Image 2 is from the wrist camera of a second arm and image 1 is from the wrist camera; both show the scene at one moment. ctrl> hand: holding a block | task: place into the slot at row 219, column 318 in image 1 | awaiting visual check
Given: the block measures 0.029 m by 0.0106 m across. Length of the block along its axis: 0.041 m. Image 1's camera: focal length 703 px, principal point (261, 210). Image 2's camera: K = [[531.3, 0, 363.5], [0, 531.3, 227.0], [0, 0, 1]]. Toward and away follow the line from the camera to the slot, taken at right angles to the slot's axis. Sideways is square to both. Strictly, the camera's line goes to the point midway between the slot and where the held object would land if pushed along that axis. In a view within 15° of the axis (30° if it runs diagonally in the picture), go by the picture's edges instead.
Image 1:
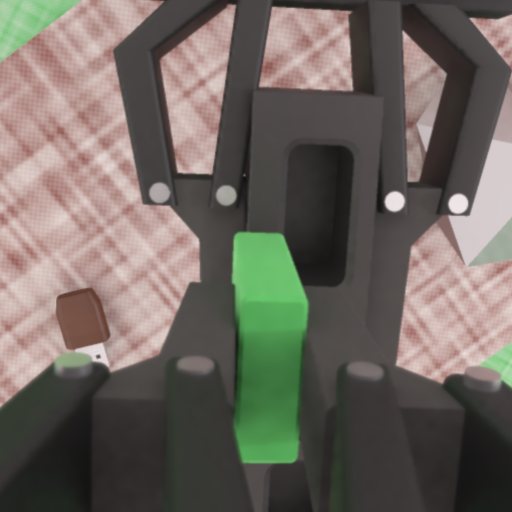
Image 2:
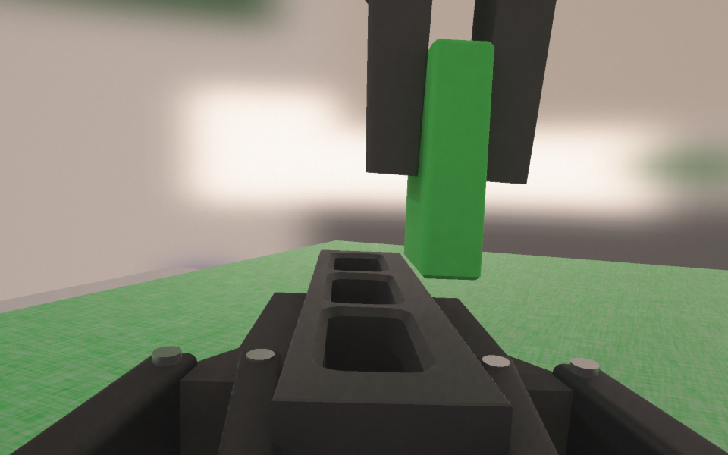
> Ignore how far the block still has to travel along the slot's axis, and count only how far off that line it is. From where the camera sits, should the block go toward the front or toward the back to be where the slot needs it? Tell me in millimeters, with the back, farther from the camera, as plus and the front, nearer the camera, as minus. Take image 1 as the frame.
-9.1 mm
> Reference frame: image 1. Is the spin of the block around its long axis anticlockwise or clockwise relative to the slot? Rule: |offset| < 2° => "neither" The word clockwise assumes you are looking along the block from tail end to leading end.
neither
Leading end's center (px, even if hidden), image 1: (256, 297)
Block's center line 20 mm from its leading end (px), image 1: (261, 333)
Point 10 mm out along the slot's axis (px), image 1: (325, 229)
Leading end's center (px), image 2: (437, 267)
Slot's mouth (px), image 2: (369, 333)
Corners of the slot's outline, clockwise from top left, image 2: (328, 307), (402, 310), (428, 369), (321, 366)
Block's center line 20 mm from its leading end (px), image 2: (442, 166)
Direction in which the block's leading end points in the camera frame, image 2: [-0.04, 1.00, 0.08]
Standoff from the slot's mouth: 9.3 mm
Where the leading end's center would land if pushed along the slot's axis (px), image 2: (434, 312)
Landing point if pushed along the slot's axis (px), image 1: (253, 283)
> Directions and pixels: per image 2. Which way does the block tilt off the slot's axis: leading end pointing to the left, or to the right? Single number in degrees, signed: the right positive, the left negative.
0.1
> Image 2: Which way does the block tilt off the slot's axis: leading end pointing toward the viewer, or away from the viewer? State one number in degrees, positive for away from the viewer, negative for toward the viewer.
-0.7
